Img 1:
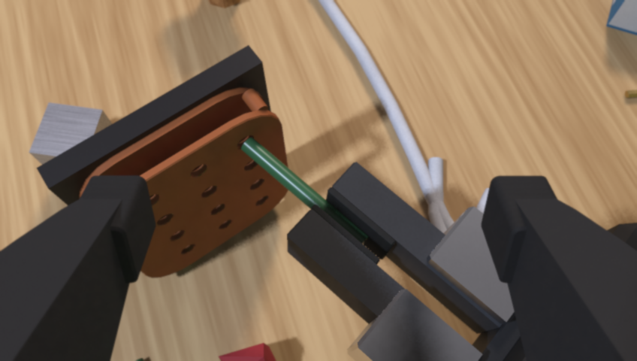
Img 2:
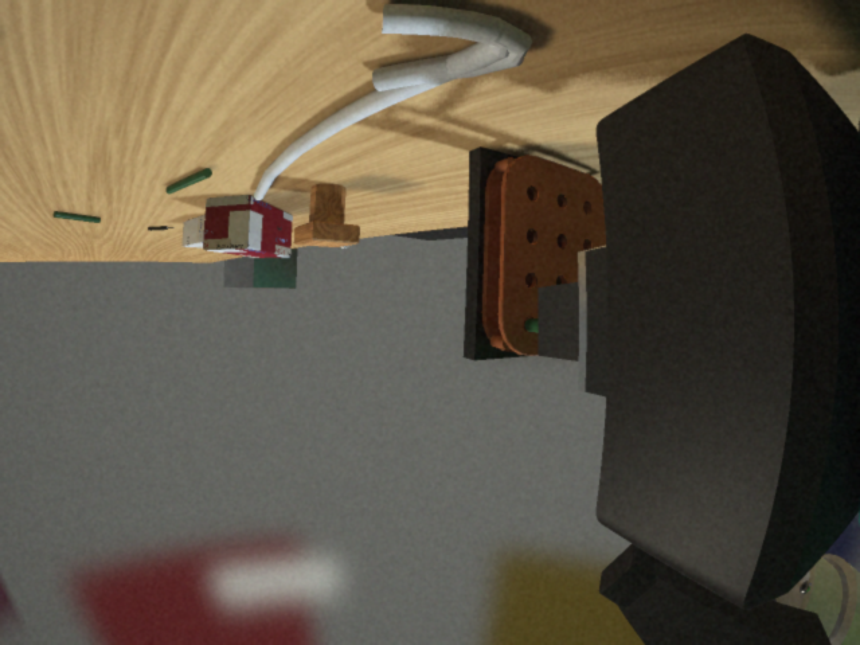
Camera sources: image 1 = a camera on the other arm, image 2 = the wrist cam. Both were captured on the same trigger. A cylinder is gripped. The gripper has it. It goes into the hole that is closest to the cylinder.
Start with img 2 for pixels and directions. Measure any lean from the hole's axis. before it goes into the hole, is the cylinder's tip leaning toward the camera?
no
